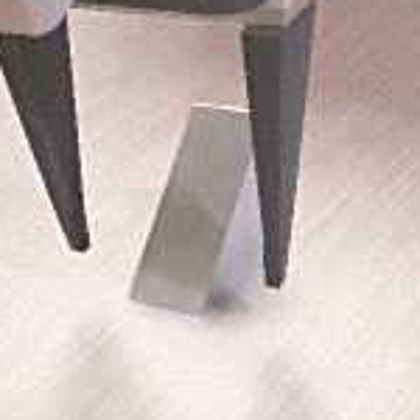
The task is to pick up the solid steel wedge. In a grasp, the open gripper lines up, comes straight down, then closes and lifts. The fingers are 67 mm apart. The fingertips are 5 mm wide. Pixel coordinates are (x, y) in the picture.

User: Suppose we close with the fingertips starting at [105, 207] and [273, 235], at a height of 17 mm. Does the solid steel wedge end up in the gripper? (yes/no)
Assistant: yes
